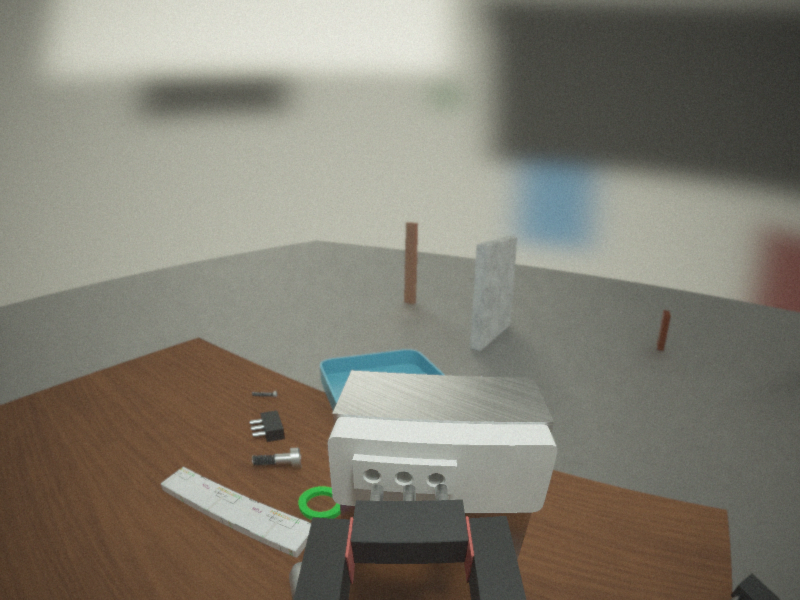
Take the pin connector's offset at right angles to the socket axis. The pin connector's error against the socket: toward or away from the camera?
Away

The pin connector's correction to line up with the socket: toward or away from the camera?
Toward

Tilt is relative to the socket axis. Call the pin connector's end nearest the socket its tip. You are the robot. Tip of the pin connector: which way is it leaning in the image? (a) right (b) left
b

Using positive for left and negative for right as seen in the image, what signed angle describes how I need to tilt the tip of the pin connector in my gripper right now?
-4°

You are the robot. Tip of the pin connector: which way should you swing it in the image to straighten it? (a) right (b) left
a

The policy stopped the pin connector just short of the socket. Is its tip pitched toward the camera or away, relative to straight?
Its tip is pitched toward the camera.

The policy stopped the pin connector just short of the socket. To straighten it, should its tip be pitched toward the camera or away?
Its tip should be pitched away from the camera.

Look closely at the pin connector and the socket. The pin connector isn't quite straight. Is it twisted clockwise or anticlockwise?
anticlockwise

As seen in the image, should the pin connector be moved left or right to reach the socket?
Left

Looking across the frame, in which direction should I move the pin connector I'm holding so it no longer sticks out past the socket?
To the left.
